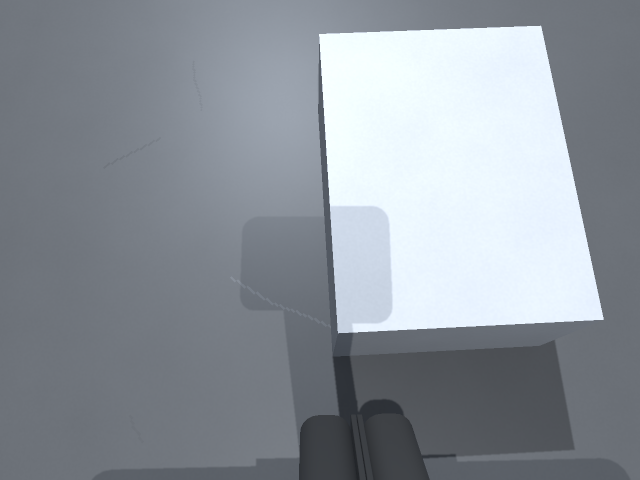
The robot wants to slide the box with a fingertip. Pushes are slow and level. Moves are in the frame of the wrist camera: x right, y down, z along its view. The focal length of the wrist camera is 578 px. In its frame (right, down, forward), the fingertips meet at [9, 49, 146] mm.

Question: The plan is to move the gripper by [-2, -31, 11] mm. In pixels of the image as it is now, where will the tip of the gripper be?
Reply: [345, 304]

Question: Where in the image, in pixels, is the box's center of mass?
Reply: [433, 196]

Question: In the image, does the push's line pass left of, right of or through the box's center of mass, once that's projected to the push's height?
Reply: Left of it

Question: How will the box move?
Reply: It slides, and turns clockwise by about 10° (seen from above).

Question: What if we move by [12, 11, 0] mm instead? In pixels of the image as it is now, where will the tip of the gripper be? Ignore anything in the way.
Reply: [404, 475]
